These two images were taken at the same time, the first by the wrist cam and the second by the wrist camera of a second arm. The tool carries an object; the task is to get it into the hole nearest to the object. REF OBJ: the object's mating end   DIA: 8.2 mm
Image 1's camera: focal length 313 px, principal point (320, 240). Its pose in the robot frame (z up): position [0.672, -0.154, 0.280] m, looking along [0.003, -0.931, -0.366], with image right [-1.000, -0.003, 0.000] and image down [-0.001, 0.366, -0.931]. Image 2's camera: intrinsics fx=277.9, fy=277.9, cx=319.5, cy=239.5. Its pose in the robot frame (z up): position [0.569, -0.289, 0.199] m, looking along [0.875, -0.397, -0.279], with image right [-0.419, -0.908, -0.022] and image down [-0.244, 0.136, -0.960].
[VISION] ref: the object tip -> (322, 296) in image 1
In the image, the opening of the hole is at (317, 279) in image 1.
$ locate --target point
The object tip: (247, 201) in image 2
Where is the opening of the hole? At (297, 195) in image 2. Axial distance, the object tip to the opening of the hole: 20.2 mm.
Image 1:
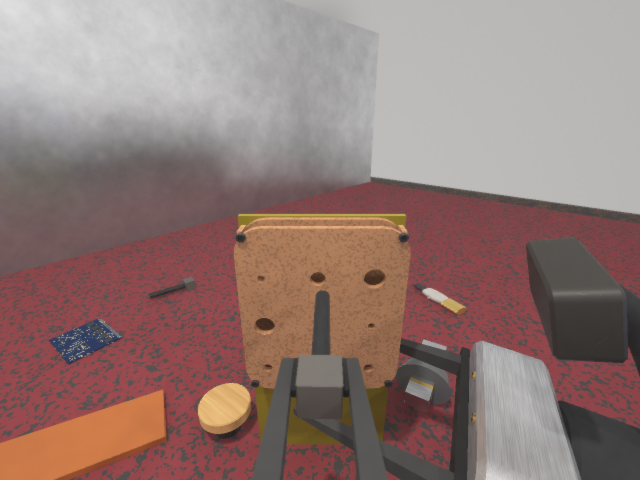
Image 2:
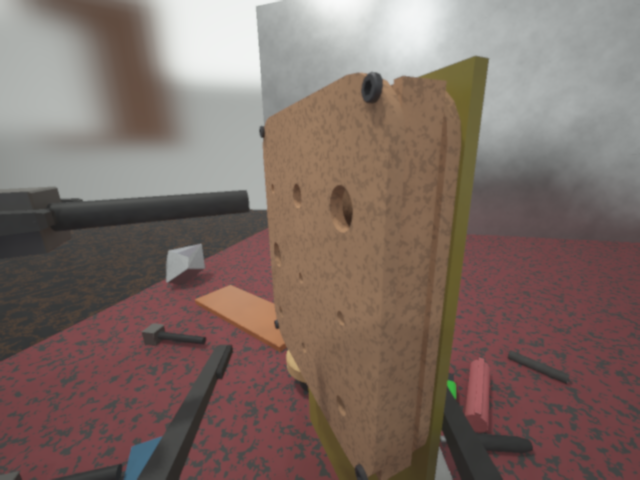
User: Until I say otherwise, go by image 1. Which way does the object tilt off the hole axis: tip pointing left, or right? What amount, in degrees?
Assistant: Right, 1°
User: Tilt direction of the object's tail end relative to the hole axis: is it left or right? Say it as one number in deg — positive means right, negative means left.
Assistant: -1
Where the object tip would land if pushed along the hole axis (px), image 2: (299, 196)
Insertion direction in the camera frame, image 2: [0.91, -0.14, 0.40]
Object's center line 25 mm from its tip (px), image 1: (321, 324)
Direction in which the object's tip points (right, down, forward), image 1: [0.02, -0.37, 0.93]
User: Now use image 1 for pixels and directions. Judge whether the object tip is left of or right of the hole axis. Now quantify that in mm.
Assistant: Right, 2.8 mm
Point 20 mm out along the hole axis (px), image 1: (317, 296)
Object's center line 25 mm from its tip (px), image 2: (170, 207)
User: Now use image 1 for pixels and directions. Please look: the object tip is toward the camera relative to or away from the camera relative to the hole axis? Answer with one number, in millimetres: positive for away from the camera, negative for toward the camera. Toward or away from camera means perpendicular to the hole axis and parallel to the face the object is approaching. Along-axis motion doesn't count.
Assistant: +0.1
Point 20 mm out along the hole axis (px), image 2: (246, 199)
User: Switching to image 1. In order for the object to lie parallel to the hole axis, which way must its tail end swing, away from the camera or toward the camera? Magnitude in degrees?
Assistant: 0°
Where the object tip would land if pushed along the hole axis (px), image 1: (322, 279)
